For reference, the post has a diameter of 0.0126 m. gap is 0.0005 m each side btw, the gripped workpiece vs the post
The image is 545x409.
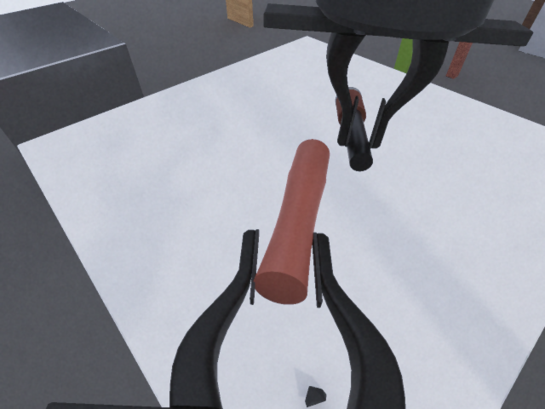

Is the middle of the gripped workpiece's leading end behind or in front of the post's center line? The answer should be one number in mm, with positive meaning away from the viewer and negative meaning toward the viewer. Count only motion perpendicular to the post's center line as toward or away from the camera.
-13.2
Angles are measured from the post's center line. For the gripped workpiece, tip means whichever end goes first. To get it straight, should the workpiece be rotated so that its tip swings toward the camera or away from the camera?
Toward the camera
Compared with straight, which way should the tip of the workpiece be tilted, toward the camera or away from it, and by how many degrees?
Toward the camera, 4.5°
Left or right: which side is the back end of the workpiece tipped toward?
Left
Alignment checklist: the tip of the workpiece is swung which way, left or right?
right
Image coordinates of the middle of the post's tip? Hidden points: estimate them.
[361, 162]
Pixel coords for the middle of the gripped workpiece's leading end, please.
[313, 153]
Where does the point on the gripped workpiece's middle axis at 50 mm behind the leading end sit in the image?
[297, 218]
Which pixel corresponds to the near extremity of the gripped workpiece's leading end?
[310, 138]
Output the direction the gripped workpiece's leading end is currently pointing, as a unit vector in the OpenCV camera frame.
[0.22, -0.65, 0.73]
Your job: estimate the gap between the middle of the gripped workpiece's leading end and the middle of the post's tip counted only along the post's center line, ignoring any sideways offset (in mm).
4.1 mm
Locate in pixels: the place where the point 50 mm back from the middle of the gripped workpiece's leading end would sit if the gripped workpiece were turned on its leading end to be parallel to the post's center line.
[314, 224]
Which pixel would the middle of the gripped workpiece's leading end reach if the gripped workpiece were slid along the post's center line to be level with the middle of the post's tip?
[312, 149]
